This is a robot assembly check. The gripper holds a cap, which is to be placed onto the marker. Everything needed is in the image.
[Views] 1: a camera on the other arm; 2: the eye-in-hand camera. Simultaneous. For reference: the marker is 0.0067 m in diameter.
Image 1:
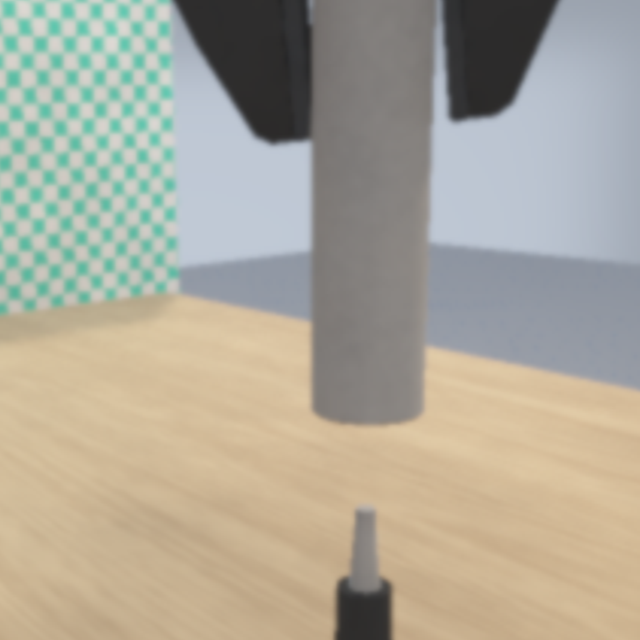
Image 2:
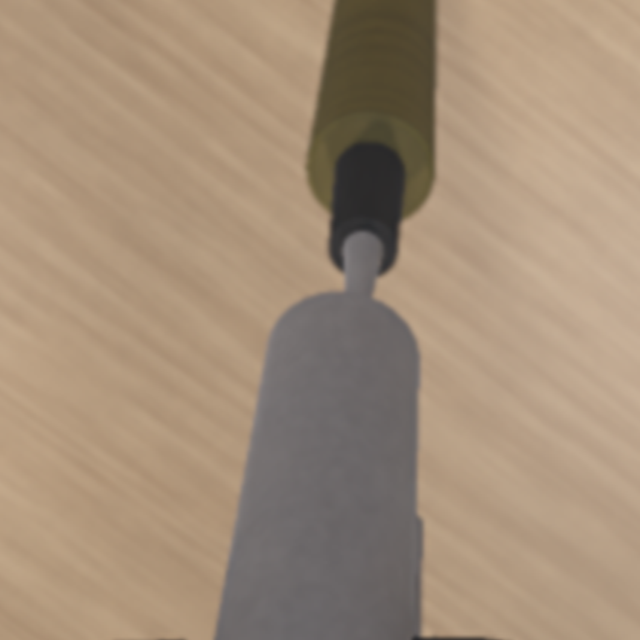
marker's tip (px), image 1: [365, 507]
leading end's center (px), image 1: [366, 411]
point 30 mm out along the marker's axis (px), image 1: [369, 220]
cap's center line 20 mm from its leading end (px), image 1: [370, 207]
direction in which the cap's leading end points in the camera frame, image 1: [0.03, 0.97, 0.25]
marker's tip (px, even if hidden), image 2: [357, 308]
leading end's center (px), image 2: [343, 355]
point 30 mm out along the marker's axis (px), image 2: [332, 583]
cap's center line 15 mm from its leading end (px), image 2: [328, 498]
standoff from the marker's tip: 11.5 mm
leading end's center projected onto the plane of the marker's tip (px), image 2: [352, 269]
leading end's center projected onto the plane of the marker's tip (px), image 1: [365, 520]
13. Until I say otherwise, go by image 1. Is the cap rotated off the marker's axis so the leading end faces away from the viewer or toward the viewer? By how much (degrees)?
1° toward
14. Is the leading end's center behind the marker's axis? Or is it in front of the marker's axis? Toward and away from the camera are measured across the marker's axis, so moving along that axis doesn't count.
in front
